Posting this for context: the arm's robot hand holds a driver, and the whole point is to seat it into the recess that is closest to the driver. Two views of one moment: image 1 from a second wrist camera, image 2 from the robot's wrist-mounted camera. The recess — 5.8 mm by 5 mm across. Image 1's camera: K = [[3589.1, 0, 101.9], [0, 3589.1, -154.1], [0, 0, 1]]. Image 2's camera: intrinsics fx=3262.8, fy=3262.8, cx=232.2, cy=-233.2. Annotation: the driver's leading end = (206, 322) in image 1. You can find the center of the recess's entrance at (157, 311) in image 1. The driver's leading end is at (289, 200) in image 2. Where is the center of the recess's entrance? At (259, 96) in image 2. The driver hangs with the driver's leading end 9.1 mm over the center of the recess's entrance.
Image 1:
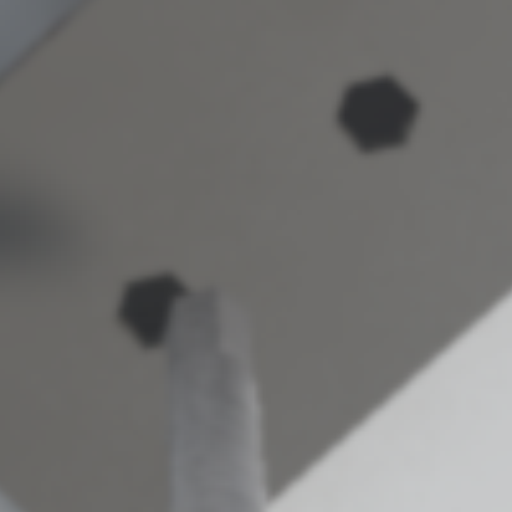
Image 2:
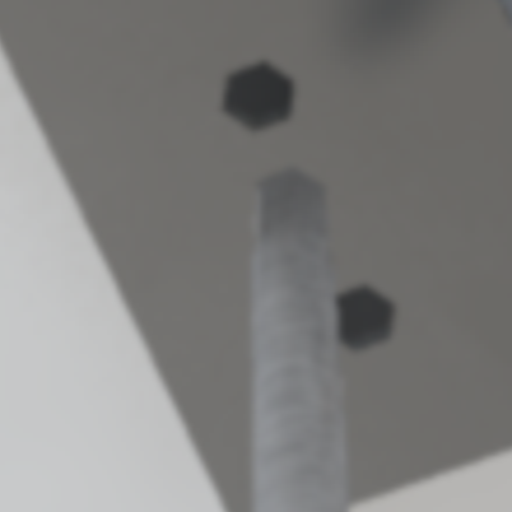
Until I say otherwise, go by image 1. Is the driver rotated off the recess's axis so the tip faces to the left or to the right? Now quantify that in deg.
3.3° right

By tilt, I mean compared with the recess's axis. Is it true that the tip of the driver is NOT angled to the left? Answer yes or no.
yes
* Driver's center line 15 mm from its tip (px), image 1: (213, 430)
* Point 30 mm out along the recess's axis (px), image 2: (262, 310)

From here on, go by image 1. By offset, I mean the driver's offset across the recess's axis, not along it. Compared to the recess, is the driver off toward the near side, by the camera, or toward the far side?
Toward the near side, 2.6 mm.

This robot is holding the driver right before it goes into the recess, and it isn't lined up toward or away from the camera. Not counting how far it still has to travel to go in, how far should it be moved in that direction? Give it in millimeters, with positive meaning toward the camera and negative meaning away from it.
-2.6 mm
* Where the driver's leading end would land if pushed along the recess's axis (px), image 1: (194, 266)

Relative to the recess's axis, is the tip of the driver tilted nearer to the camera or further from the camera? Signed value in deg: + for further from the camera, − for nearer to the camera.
-0.6
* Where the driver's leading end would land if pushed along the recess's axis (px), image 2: (287, 139)

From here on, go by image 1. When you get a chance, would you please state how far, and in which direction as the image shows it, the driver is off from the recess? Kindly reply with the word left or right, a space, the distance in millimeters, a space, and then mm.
right 3.0 mm
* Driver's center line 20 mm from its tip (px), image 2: (295, 334)

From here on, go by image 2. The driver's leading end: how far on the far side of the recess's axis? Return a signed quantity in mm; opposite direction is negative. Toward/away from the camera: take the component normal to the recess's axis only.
3.5
